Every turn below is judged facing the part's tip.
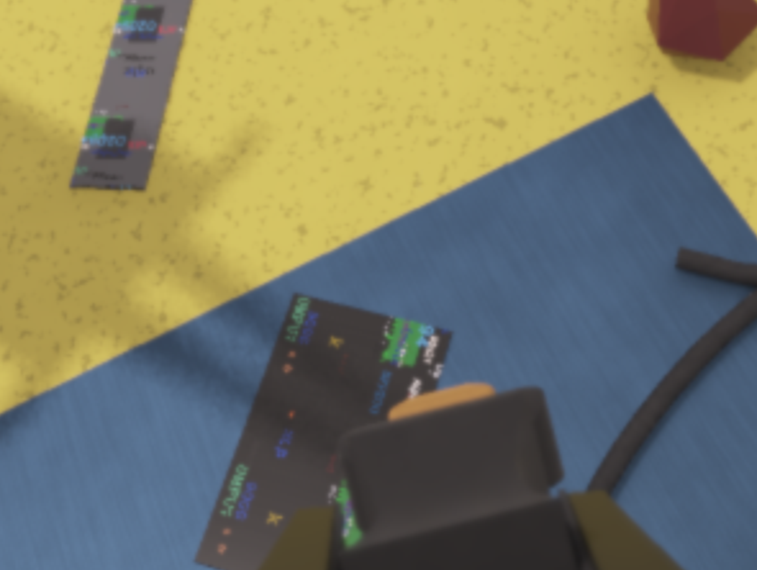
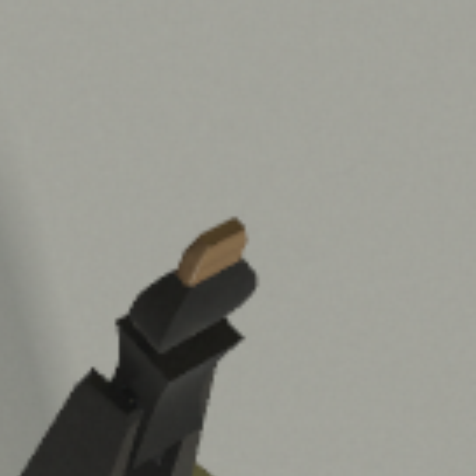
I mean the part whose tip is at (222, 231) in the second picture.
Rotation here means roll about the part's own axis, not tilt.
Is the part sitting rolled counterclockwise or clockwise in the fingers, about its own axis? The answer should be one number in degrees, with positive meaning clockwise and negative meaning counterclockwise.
11
